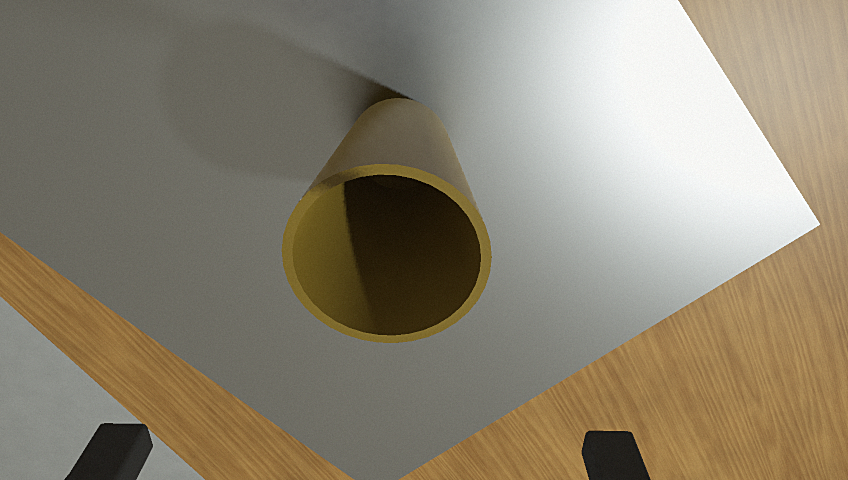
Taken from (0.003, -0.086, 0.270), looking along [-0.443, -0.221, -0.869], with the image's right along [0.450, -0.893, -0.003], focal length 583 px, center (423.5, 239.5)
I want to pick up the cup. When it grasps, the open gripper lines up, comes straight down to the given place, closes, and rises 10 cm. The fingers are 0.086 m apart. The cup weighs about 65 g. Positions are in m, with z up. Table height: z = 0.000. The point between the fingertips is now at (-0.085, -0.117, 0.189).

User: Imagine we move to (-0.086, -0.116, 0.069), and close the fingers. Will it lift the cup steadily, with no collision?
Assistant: Yes

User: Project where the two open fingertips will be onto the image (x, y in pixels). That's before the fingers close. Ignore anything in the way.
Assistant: (277, 188) and (504, 192)
